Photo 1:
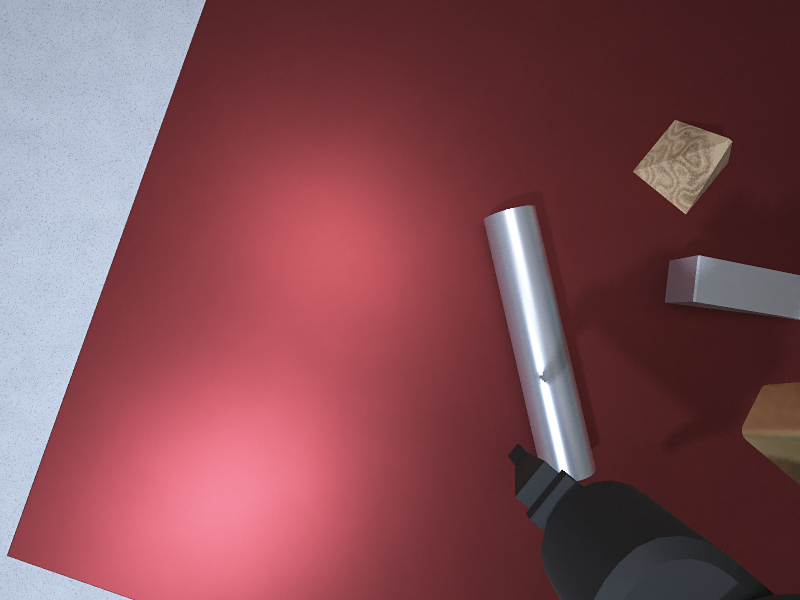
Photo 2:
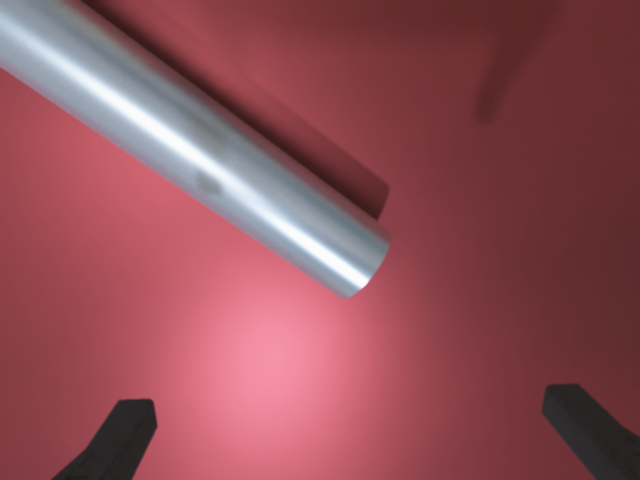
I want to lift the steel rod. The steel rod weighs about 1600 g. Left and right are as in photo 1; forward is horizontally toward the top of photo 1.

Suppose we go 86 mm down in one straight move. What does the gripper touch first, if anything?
Nothing
